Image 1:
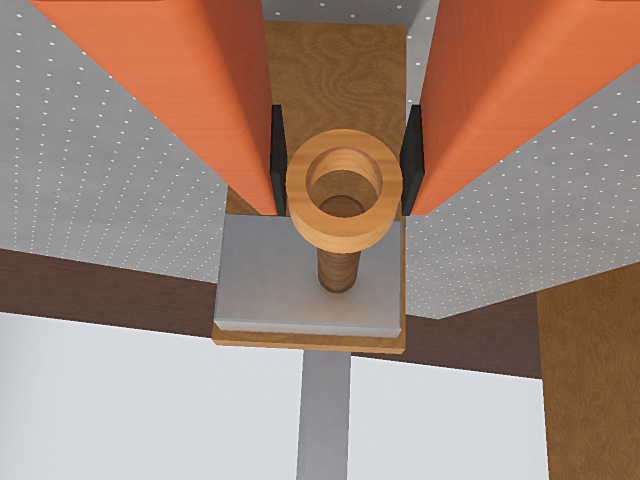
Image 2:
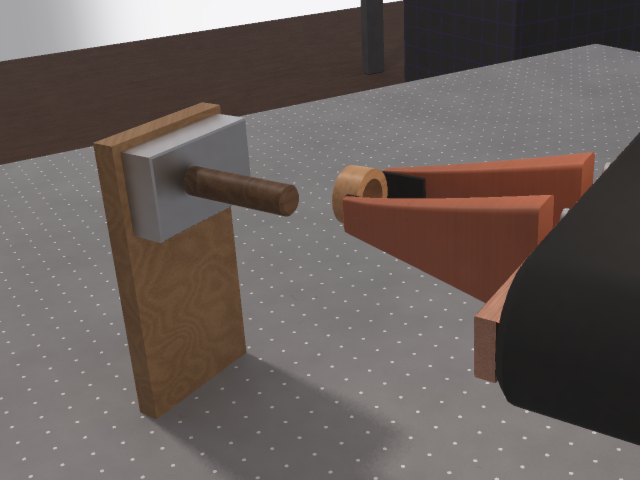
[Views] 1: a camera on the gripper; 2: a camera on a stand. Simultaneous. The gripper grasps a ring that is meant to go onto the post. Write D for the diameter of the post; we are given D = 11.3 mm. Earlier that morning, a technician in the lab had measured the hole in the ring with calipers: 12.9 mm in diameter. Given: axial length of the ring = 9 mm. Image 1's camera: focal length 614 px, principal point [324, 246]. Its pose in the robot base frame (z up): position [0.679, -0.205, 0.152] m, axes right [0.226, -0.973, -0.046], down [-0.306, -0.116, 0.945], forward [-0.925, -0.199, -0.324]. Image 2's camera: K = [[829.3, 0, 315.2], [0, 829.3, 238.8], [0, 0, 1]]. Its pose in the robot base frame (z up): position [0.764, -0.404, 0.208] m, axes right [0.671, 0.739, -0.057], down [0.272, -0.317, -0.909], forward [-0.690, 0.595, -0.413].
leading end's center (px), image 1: [342, 202]
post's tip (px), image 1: [341, 216]
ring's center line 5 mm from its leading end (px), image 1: [343, 191]
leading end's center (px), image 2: [347, 194]
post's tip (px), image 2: [291, 201]
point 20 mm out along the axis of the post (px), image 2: [339, 211]
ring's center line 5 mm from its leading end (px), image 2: [360, 196]
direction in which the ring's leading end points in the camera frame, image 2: [-0.82, -0.17, 0.55]
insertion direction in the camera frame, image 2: [-0.82, -0.19, 0.54]
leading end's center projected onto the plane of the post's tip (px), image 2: [290, 183]
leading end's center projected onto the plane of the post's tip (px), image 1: [339, 244]
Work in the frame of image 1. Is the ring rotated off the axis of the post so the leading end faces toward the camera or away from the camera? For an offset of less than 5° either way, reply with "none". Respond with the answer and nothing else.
none
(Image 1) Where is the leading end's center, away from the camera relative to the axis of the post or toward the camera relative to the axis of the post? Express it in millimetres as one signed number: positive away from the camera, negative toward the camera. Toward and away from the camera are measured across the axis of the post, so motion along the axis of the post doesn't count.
-7
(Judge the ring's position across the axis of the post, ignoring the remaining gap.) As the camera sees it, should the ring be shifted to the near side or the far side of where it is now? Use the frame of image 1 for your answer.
the far side
